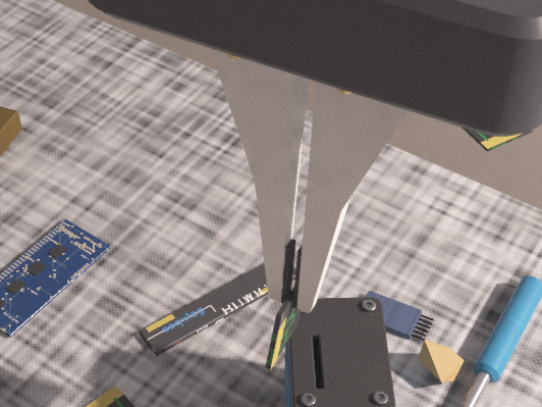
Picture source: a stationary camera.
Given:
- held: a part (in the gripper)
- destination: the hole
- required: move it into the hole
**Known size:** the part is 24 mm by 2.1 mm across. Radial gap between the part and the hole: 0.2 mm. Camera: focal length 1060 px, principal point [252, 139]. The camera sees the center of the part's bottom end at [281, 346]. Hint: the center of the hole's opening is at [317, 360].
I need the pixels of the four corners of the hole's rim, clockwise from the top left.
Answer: [312, 334], [318, 334], [322, 387], [316, 387]
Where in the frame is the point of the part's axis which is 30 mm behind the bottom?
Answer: [292, 295]
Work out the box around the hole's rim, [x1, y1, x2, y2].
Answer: [312, 334, 322, 387]
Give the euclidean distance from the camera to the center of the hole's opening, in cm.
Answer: 41.4 cm
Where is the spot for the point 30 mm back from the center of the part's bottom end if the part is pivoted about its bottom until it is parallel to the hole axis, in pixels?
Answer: [282, 295]
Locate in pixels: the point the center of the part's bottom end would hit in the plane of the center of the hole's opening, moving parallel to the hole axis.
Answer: [281, 361]
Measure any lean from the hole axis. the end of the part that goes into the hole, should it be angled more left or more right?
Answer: right
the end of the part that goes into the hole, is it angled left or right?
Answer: left
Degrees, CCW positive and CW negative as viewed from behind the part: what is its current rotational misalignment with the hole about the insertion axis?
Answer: -28°
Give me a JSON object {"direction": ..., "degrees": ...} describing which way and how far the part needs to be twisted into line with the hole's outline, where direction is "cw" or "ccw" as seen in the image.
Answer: {"direction": "ccw", "degrees": 28}
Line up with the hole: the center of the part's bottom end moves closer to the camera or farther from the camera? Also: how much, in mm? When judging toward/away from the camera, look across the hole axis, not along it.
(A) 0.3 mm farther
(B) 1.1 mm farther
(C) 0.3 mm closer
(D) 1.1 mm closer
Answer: B
